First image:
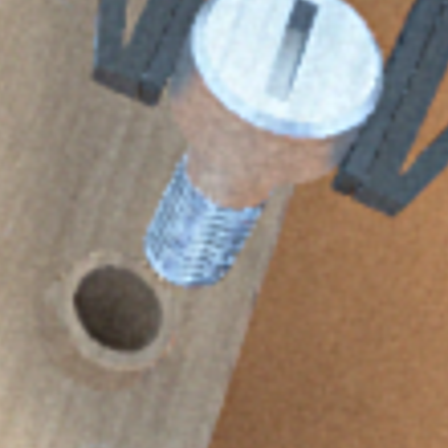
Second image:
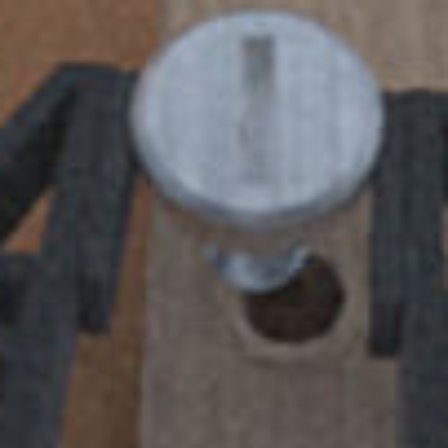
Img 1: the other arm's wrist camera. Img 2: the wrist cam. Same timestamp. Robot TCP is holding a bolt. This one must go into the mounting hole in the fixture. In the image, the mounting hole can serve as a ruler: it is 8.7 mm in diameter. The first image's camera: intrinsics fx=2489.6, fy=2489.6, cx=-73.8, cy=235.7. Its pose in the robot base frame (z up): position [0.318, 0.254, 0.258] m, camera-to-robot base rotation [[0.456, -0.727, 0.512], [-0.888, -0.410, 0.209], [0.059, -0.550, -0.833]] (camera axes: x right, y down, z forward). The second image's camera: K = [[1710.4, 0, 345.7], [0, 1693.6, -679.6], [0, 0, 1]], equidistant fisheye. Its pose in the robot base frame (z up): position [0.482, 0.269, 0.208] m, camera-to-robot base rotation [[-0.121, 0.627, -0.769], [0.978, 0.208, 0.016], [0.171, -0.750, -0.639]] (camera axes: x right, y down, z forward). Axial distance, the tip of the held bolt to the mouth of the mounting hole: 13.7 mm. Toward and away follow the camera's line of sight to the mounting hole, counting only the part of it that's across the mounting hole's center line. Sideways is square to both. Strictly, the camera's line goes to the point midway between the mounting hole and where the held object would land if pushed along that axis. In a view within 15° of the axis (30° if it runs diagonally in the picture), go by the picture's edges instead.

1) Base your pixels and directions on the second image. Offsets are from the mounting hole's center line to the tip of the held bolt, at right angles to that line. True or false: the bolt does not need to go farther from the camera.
True
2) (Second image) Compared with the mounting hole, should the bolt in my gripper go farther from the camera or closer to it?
It should go closer to the camera.
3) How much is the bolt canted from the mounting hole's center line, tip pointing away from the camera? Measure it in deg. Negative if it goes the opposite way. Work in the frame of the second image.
+5
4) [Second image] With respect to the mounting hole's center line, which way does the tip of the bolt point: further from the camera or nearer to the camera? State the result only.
Further
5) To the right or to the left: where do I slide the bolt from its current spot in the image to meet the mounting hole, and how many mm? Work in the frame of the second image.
To the right, 0.6 mm
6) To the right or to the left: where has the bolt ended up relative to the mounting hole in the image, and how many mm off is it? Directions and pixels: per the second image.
To the left, 0.6 mm
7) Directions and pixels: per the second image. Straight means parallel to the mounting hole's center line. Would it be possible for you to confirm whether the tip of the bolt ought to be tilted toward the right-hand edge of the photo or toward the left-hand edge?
It ought to be tilted toward the right-hand edge.
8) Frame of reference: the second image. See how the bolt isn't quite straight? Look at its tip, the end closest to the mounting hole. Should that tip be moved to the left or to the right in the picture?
Right
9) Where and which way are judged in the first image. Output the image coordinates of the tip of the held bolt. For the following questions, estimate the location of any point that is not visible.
[187, 251]
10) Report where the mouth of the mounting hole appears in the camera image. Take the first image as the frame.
[118, 308]
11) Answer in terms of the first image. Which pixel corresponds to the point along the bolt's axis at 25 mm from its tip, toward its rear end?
[273, 83]
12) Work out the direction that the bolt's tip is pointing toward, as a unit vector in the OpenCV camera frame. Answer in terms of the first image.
[-0.18, 0.53, 0.83]
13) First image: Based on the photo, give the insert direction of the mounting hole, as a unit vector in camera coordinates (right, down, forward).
[-0.32, 0.44, 0.84]
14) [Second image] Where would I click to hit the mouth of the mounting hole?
[292, 297]
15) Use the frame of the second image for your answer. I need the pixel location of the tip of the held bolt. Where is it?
[255, 243]
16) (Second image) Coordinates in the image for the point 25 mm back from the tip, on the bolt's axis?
[256, 134]
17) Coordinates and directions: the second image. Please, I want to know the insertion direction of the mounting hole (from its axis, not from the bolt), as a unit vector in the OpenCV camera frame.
[0.11, 0.76, 0.65]
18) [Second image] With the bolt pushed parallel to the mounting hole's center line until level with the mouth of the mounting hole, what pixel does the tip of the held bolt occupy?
[281, 292]
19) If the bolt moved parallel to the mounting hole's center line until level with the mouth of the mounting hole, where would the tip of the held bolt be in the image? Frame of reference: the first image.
[126, 317]
